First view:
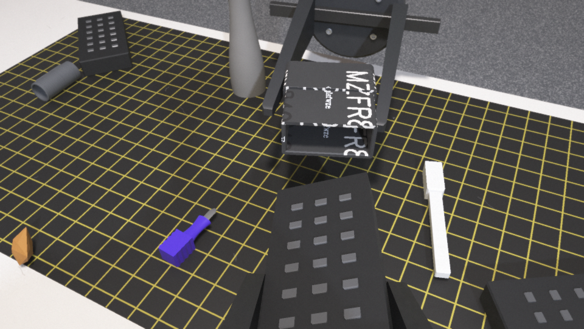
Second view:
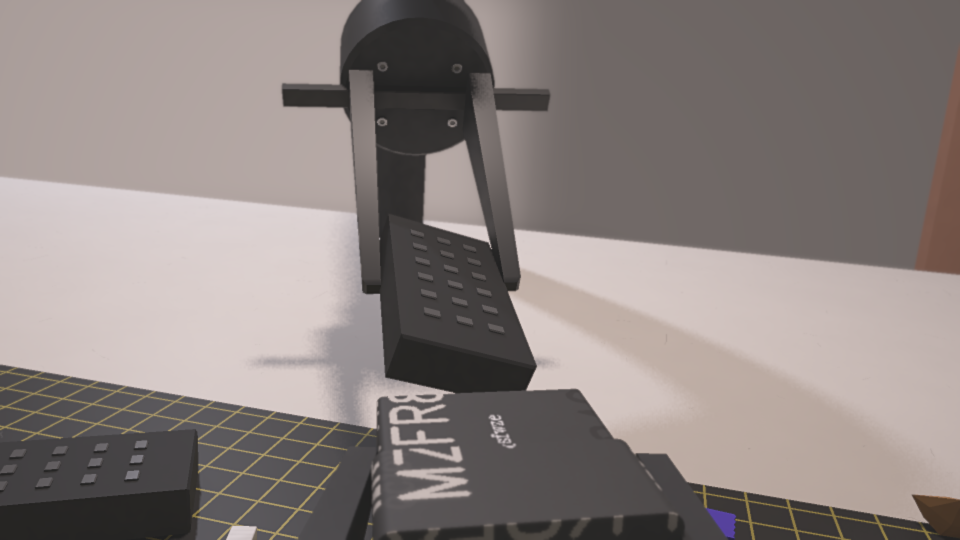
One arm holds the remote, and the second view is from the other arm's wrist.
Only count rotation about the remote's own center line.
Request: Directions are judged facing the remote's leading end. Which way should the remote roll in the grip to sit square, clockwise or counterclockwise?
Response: Counterclockwise
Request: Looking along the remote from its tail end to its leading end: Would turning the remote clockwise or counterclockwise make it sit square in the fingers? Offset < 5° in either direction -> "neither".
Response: Clockwise
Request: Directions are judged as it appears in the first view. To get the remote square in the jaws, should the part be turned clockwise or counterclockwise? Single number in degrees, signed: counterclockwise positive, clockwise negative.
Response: -17
